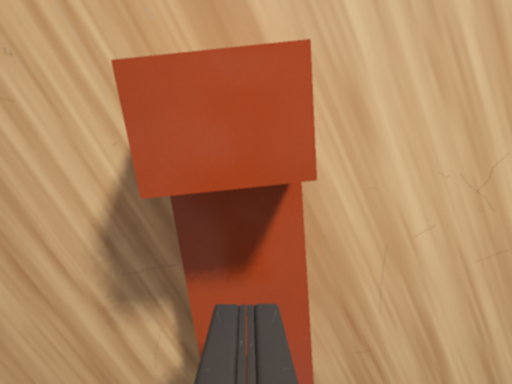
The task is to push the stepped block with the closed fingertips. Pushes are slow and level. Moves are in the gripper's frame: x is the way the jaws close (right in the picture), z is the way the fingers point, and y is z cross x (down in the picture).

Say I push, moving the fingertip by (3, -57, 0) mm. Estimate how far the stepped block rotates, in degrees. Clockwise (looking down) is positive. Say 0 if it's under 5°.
0

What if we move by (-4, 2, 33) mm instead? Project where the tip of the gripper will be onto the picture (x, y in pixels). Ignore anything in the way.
(237, 277)
